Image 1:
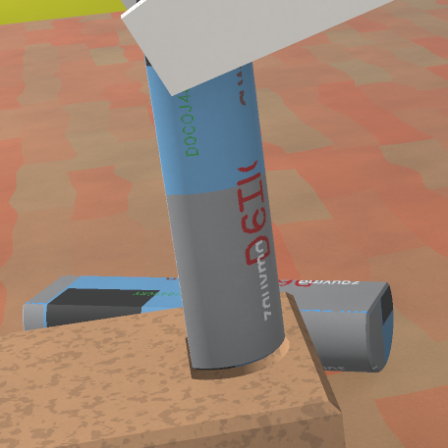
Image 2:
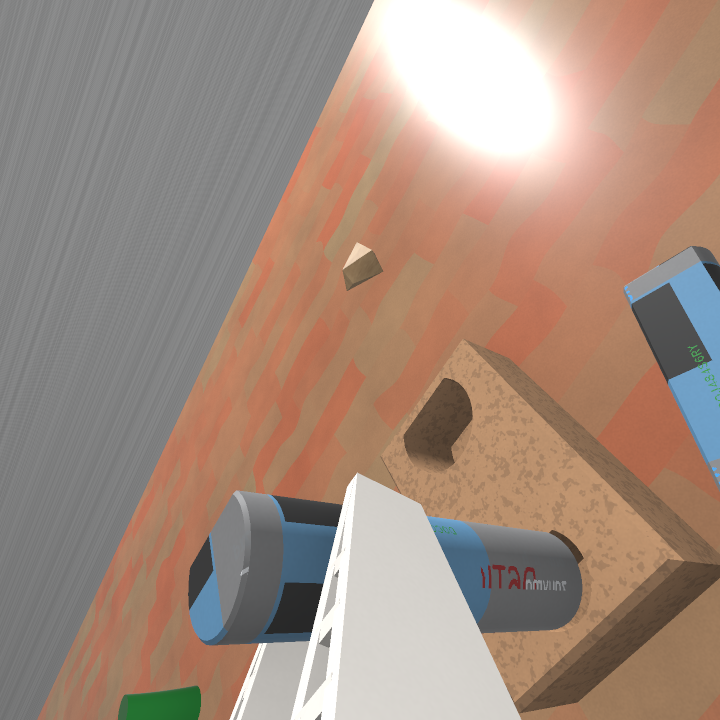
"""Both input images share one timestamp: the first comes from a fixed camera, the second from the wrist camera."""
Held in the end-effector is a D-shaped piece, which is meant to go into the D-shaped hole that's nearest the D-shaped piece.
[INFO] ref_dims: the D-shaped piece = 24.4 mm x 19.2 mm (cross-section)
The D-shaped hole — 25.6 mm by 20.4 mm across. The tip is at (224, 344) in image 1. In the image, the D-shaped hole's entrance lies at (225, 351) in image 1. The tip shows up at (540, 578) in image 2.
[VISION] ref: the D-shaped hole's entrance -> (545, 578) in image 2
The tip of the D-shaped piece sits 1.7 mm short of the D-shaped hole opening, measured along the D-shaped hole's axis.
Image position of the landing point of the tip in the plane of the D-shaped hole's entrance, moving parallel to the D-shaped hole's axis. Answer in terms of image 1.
(225, 352)
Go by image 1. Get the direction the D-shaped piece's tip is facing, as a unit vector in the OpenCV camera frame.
[0.07, 0.93, 0.37]
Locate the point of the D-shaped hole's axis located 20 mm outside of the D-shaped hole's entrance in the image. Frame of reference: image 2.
(498, 575)
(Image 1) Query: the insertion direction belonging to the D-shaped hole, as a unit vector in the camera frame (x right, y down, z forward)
[0.07, 0.93, 0.37]
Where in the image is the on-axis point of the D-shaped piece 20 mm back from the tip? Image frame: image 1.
(211, 251)
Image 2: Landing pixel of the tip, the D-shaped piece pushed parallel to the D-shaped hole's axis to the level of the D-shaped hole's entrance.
(544, 578)
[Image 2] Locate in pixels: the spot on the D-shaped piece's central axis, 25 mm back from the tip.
(478, 575)
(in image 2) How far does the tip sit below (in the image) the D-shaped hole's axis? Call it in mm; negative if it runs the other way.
0
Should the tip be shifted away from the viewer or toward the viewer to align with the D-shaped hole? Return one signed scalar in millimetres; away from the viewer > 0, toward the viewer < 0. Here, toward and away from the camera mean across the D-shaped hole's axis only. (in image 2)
0
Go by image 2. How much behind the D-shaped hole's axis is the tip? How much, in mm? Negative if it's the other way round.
0
